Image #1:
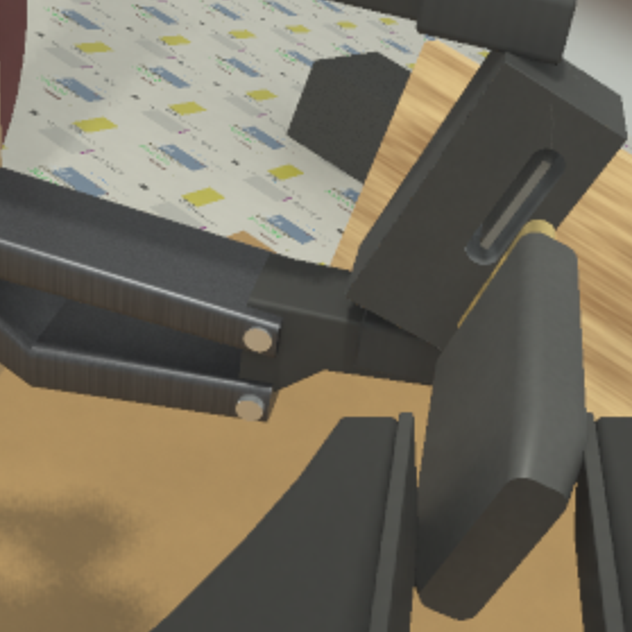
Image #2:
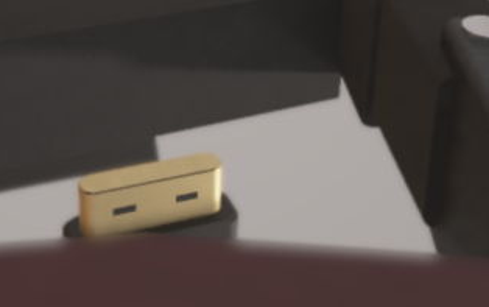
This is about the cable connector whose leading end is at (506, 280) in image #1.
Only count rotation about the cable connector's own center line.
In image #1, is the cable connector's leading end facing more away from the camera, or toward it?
Away
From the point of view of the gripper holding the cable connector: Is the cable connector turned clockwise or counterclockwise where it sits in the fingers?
Clockwise
